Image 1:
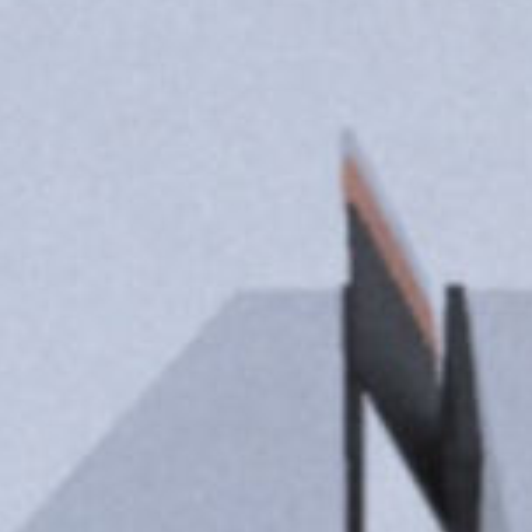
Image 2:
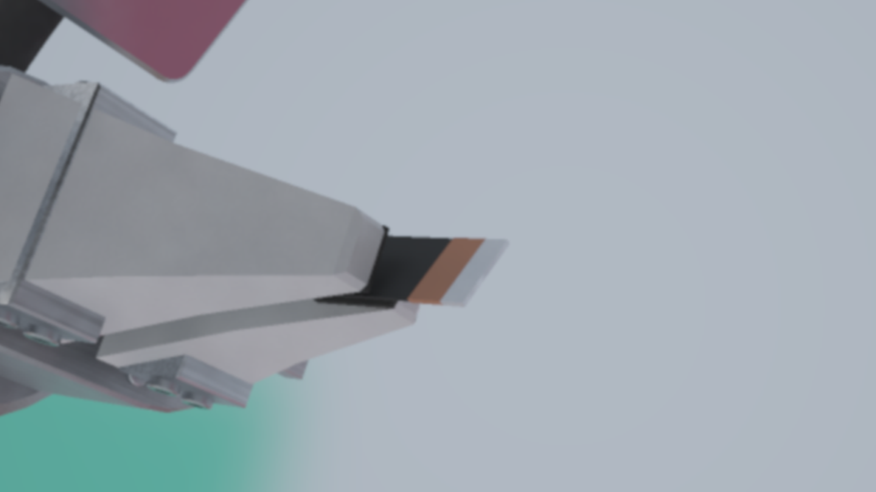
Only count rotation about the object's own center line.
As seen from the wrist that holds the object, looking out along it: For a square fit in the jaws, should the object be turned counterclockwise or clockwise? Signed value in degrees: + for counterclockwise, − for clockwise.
-25
